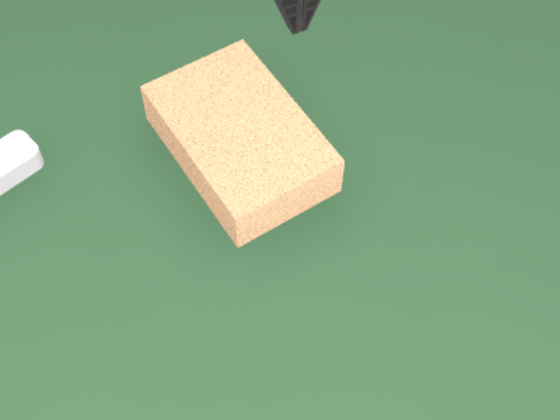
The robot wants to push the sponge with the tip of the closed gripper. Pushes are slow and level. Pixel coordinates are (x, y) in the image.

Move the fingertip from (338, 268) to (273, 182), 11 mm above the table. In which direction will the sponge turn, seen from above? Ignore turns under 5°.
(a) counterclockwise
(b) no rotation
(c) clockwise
b

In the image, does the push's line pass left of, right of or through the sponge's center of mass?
Through it

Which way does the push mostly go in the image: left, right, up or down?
up
